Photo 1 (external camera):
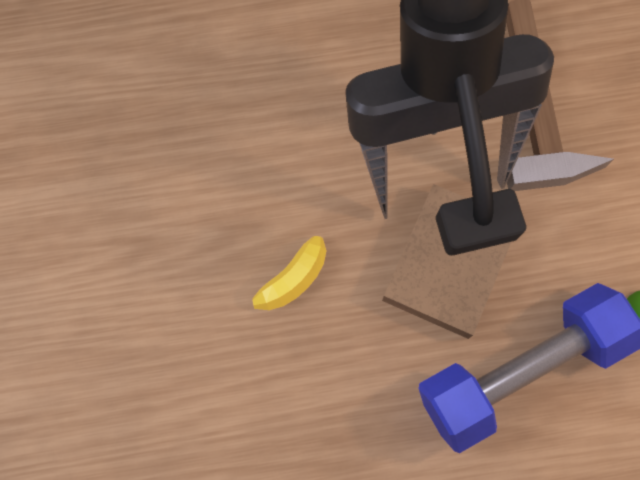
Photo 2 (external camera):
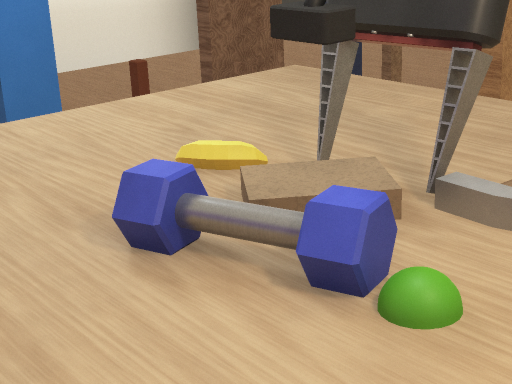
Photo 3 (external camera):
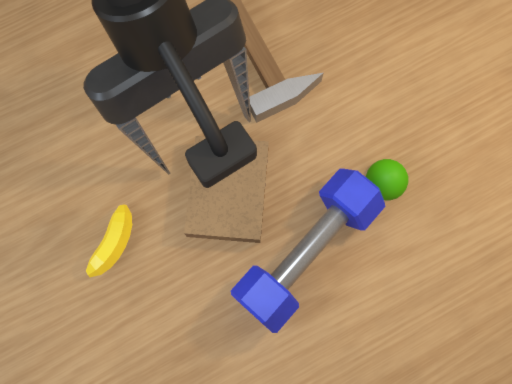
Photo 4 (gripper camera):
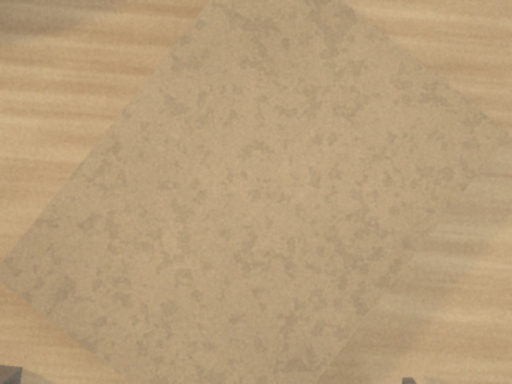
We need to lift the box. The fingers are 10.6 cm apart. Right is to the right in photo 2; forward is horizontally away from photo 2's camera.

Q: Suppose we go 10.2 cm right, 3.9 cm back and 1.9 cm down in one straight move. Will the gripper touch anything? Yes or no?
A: Yes
